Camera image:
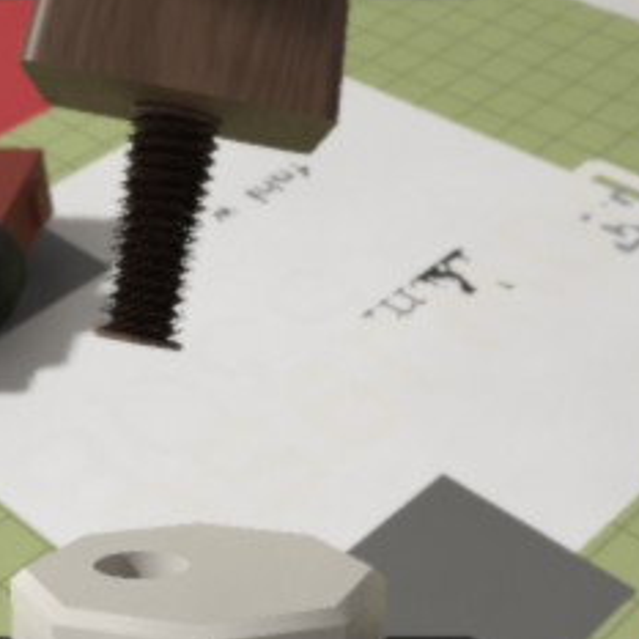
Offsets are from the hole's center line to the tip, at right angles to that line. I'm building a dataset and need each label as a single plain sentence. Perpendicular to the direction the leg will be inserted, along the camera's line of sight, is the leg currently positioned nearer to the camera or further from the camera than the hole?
It is positioned nearer to the camera.
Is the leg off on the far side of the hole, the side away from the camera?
No
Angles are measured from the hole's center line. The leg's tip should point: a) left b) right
b
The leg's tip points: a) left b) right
a
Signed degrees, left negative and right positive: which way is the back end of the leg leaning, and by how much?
+11°
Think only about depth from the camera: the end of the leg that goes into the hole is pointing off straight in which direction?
Toward the camera
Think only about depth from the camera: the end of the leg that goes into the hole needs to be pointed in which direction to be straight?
Away from the camera
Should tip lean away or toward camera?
away
